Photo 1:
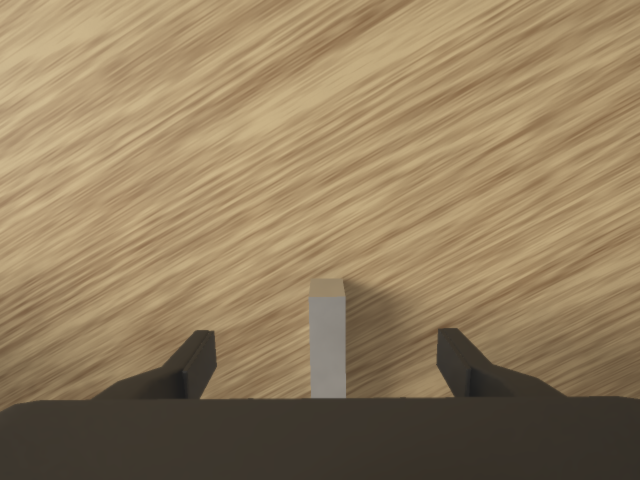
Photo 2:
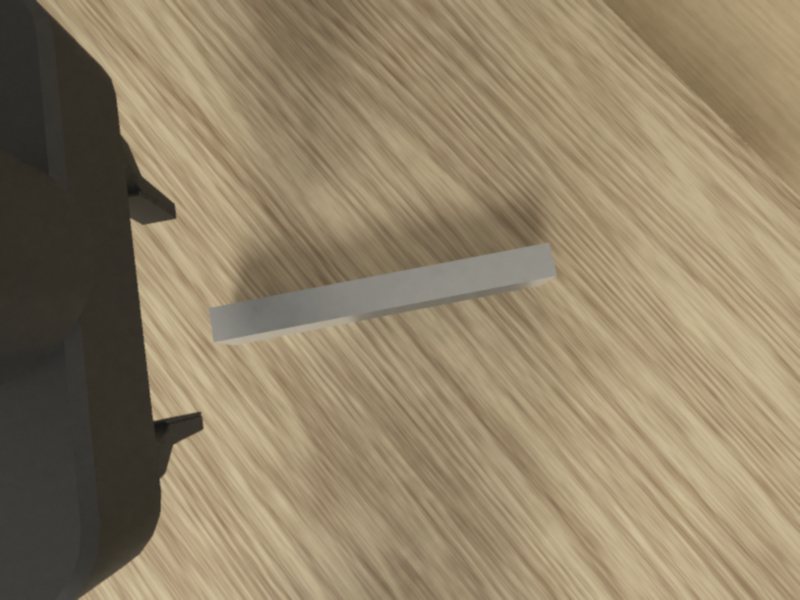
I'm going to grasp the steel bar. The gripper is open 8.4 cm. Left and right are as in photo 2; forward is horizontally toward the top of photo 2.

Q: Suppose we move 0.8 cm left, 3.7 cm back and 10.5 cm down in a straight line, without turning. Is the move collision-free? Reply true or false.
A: false
